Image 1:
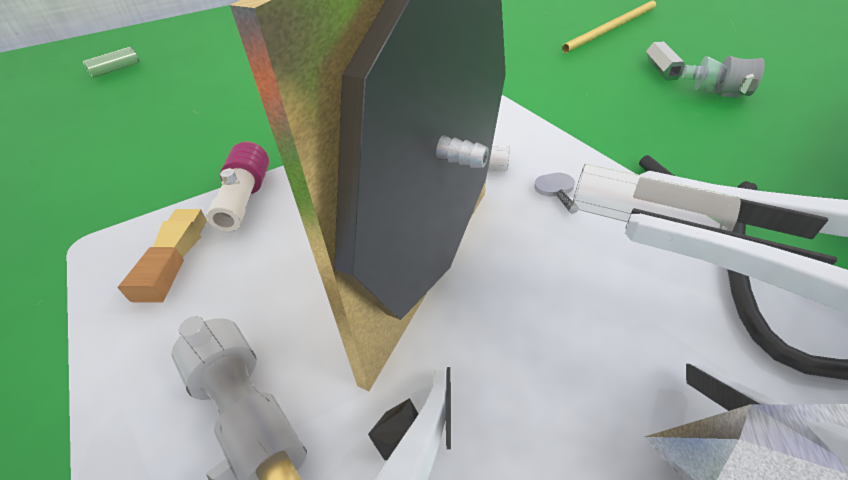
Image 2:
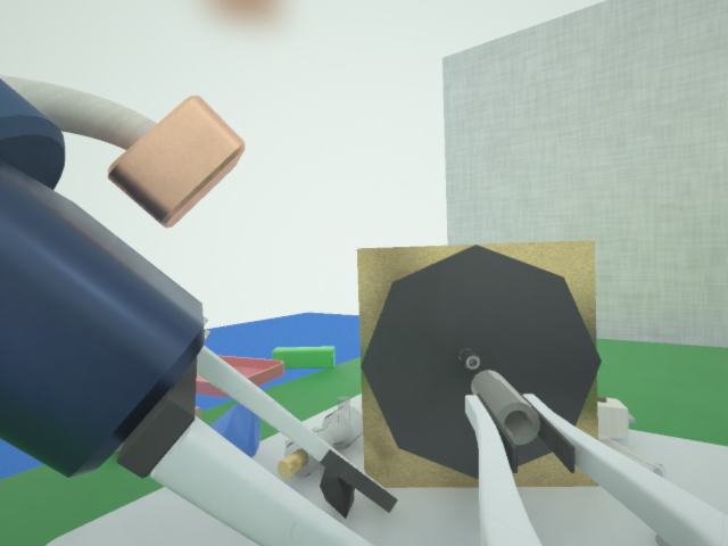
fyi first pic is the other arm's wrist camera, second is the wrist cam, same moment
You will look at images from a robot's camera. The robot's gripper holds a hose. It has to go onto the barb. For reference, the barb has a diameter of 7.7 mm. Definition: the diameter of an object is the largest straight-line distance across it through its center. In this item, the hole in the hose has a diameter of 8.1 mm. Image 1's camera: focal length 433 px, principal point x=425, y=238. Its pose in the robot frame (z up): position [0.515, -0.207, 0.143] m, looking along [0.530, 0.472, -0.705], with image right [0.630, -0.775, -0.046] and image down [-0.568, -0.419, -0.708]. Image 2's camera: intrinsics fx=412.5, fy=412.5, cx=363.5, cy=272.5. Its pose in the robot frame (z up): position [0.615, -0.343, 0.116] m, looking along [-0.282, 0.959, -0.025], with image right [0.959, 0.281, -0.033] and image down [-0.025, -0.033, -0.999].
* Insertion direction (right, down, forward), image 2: [0.05, -0.03, 1.00]
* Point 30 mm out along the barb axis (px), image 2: x=489, y=381
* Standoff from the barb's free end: 27.5 mm
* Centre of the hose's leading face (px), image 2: x=488, y=386
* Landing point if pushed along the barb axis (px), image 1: x=484, y=164
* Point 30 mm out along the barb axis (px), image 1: x=589, y=180
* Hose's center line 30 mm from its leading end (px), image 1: x=697, y=214

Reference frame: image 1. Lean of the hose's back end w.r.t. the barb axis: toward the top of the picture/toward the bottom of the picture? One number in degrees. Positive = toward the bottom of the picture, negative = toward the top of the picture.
0
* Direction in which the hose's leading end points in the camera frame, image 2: [0.06, -0.03, 1.00]
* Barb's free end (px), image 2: x=472, y=362
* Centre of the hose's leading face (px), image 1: x=578, y=186
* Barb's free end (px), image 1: x=485, y=157
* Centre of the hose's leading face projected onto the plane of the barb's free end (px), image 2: x=472, y=368

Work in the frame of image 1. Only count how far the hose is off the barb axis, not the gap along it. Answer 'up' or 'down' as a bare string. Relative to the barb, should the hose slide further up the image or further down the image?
up

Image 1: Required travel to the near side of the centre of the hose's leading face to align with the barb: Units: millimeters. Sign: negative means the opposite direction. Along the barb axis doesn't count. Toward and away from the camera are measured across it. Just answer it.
1.4

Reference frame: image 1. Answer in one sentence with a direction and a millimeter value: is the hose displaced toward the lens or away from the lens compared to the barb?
It is displaced 1.4 mm away from the lens.
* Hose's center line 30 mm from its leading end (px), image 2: x=511, y=415

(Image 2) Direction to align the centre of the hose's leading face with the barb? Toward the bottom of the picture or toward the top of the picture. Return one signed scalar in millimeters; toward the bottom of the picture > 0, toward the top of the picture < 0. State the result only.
-2.6

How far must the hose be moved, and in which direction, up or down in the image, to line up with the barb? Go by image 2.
2.6 mm up
